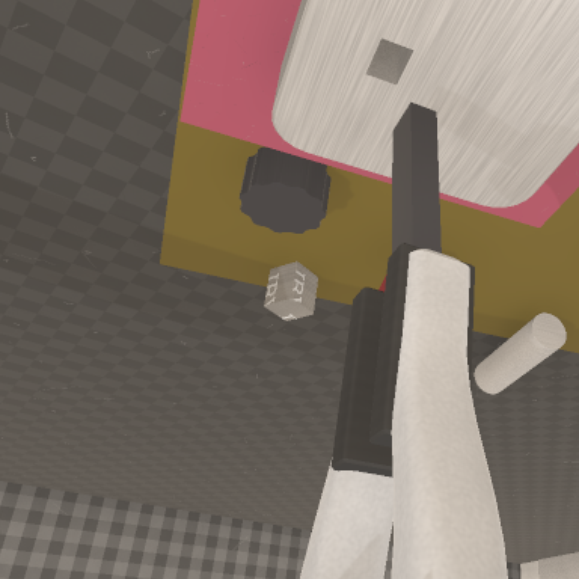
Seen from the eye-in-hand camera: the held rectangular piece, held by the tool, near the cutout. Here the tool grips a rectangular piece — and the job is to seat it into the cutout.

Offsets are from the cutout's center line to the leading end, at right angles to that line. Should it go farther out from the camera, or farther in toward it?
Farther in toward the camera, 6.2 mm.
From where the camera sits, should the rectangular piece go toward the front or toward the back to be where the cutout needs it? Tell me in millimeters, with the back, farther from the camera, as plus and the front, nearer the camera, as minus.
-6.2 mm
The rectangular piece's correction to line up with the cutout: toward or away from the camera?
Toward
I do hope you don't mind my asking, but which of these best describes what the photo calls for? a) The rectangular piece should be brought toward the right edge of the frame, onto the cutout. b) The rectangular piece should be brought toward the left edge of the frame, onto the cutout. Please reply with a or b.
b
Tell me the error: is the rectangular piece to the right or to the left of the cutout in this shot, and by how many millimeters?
To the right, 6.2 millimeters
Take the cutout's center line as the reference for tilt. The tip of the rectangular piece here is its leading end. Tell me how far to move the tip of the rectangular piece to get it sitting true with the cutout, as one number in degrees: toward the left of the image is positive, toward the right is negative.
-3°
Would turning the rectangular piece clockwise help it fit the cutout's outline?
No.
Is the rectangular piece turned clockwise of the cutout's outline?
Yes.
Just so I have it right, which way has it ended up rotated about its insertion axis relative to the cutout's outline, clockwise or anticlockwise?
Clockwise
